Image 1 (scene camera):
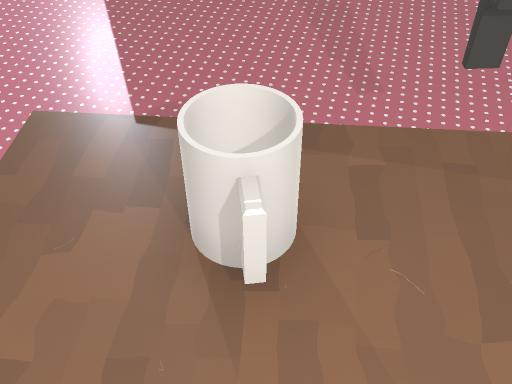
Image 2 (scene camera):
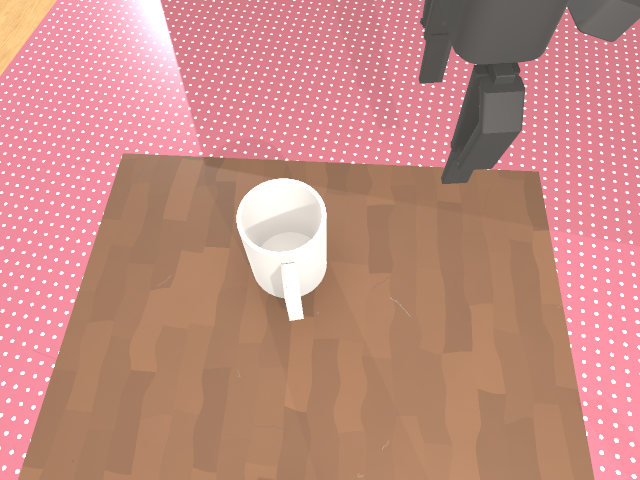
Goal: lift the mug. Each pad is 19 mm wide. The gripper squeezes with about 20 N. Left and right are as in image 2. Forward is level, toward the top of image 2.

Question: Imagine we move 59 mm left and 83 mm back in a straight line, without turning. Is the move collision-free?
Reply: Yes
